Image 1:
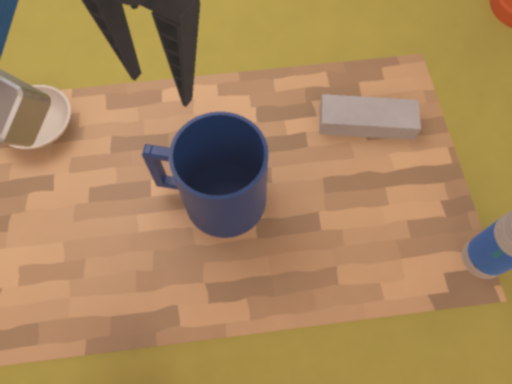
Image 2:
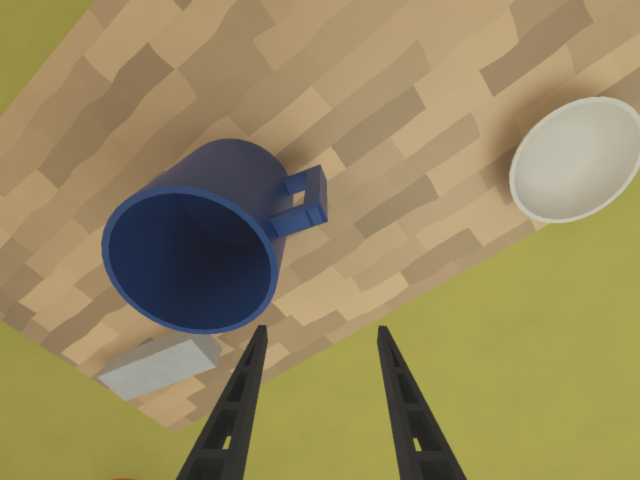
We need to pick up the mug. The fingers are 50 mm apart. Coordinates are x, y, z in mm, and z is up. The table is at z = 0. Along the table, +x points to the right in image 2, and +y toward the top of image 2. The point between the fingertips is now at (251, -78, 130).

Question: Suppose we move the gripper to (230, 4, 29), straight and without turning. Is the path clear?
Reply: No.

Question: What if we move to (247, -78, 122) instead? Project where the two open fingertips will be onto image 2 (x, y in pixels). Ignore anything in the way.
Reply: (262, 320) and (367, 321)

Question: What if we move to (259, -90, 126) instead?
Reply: (286, 346) and (390, 347)

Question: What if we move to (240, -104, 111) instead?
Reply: (254, 344) and (347, 345)

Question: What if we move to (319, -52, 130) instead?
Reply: (424, 288) and (544, 289)

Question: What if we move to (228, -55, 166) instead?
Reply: (177, 357) and (329, 358)

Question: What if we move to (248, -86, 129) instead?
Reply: (262, 345) and (369, 345)

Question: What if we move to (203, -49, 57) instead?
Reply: (202, 211) and (285, 212)

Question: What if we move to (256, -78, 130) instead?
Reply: (277, 332) and (387, 333)
